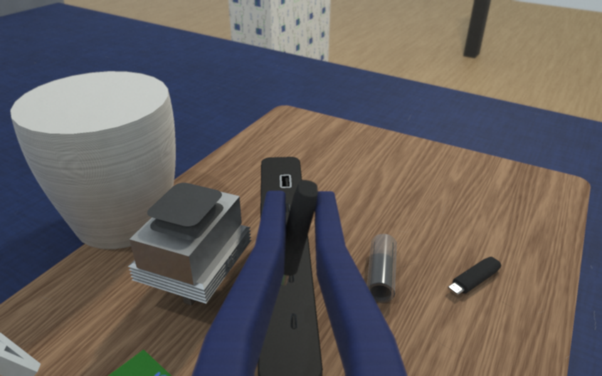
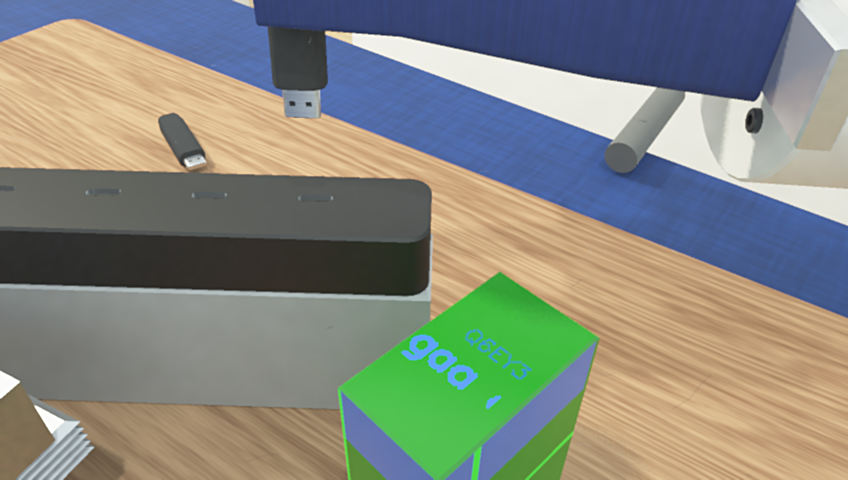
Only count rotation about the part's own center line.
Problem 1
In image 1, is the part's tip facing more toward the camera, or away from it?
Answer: away
